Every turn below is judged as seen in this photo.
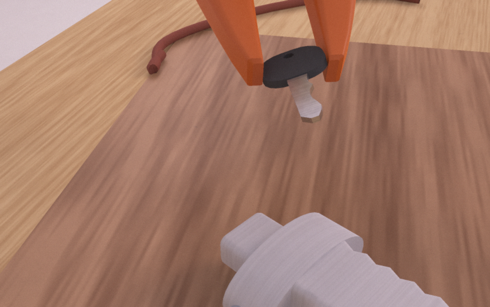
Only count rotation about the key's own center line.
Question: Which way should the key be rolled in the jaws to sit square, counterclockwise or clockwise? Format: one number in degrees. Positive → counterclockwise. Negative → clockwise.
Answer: -18
